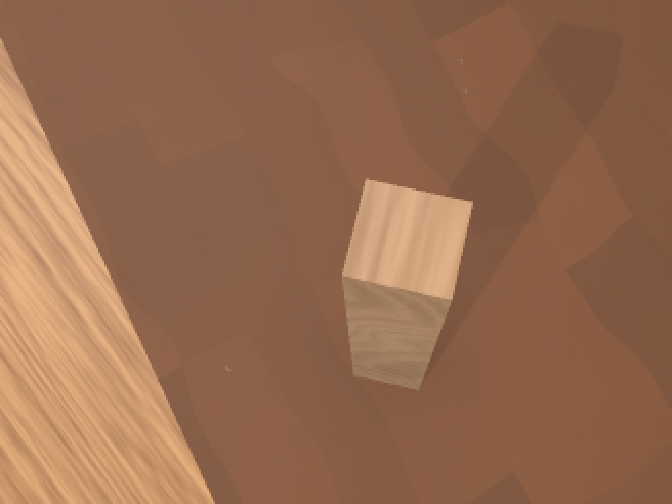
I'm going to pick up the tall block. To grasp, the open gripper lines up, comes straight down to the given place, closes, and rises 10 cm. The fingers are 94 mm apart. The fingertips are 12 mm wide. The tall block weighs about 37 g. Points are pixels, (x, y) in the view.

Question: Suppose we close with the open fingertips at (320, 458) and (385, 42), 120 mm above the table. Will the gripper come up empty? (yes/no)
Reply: no
